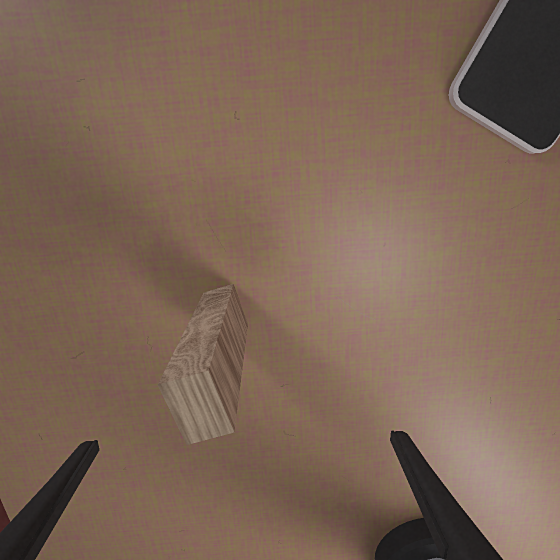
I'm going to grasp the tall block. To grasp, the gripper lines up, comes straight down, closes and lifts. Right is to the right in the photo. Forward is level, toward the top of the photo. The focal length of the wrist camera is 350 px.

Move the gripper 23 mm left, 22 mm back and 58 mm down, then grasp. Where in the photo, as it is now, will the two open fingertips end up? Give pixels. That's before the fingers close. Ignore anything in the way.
(111, 395) and (307, 389)

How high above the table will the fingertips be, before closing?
61 mm

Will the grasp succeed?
No.
